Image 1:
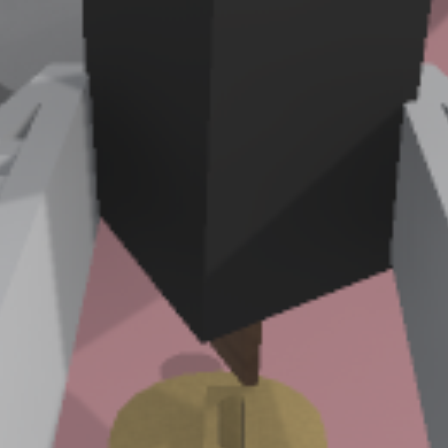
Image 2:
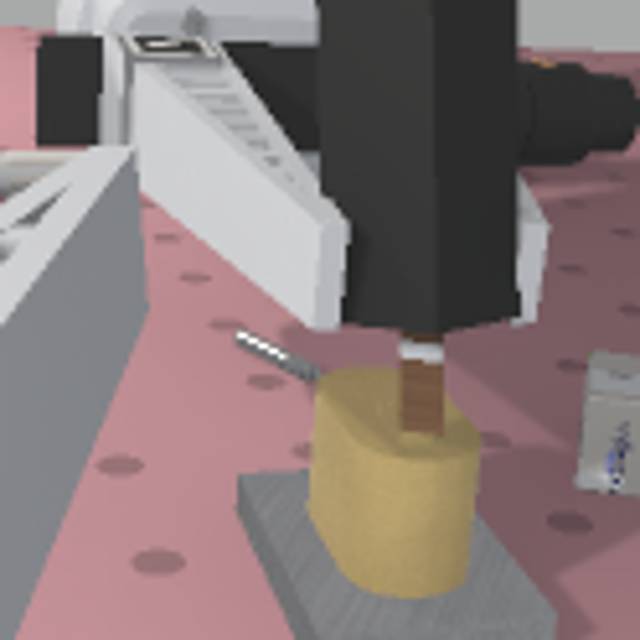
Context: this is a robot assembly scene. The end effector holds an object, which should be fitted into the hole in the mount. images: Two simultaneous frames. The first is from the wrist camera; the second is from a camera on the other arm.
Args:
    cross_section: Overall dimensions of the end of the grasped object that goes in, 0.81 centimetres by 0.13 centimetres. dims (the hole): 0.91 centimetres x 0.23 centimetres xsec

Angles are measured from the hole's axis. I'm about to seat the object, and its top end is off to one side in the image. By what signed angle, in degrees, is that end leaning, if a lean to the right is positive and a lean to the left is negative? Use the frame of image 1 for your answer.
2.2°
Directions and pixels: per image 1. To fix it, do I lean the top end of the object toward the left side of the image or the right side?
Left side
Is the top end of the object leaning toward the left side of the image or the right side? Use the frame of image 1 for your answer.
Right side
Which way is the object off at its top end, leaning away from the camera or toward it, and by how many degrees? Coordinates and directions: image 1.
Toward the camera, 11.7°
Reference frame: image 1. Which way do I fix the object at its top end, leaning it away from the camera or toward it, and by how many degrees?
Away from the camera, 11.7°
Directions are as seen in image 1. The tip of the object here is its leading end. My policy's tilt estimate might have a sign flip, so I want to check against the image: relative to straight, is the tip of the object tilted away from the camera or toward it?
The tip is tilted away from the camera.
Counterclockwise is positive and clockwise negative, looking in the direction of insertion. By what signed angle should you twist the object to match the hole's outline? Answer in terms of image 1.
-31.5°
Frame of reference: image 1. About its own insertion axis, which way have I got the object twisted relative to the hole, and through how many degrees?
Counterclockwise, through 31.5 degrees.
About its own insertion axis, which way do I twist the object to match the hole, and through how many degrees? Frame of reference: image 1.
Clockwise, through 31.5 degrees.
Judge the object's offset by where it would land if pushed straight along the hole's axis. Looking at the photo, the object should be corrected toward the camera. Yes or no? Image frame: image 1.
Yes
